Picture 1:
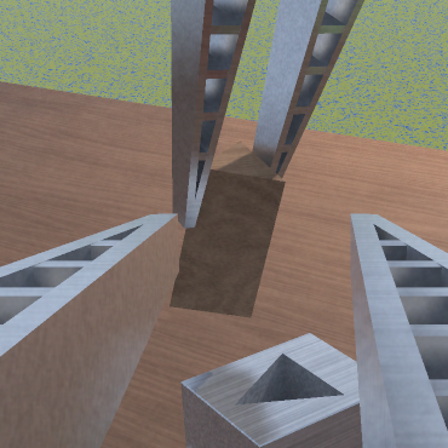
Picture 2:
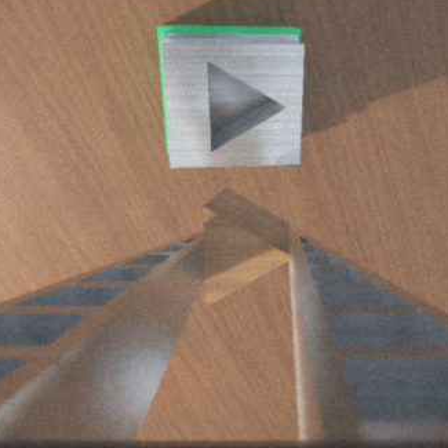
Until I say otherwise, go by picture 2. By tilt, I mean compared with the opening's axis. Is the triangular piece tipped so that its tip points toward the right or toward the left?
Its tip points toward the right.
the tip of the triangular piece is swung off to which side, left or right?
right
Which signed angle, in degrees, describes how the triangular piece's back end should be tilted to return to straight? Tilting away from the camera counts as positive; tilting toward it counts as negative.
+16°
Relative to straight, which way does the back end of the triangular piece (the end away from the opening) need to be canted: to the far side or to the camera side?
Far side
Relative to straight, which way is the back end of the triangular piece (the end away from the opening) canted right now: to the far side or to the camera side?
Camera side
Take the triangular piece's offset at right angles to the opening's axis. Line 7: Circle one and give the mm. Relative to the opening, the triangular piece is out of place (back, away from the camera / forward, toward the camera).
Back, away from the camera, 42.1 mm
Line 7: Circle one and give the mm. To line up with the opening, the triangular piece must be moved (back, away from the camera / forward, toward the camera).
Forward, toward the camera, 42.1 mm
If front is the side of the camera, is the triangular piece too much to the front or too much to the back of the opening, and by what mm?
Too much to the back, 42.1 mm.
